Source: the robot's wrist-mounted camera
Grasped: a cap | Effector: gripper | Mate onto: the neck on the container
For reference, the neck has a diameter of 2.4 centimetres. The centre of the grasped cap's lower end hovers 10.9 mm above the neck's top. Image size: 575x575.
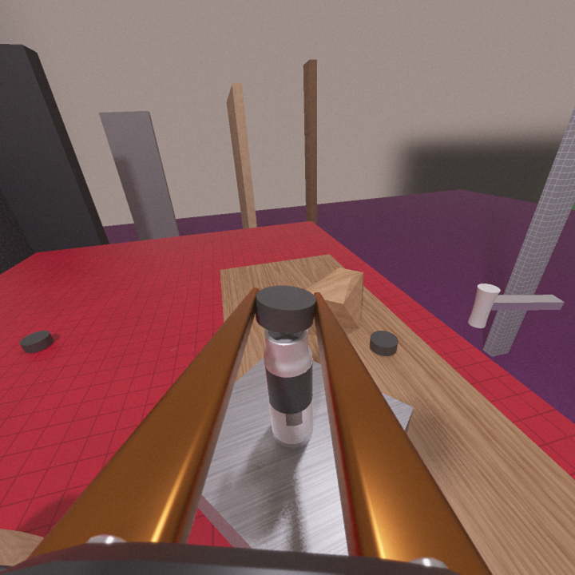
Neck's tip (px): (286,330)
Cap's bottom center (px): (284,318)
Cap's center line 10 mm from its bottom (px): (285,300)
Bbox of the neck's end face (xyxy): [265, 317, 307, 343]
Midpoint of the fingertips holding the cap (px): (286,297)
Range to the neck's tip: 15.0 cm
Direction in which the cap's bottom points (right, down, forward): [-0.07, 0.92, 0.38]
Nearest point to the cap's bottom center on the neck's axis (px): (285,313)
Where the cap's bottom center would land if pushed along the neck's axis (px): (285,335)
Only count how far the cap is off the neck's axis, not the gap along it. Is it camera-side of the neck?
Yes.
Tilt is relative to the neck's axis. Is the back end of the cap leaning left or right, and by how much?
Right, 7°
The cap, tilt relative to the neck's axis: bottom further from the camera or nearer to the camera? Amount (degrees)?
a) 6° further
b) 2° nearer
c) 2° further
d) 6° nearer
d
